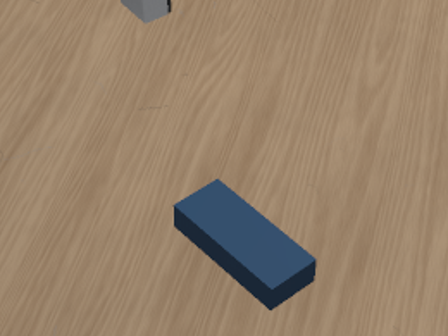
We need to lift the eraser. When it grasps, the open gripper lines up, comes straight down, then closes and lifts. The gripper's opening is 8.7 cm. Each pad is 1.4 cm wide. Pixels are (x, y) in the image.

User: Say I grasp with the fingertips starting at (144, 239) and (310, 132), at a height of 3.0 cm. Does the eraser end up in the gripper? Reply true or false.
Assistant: false
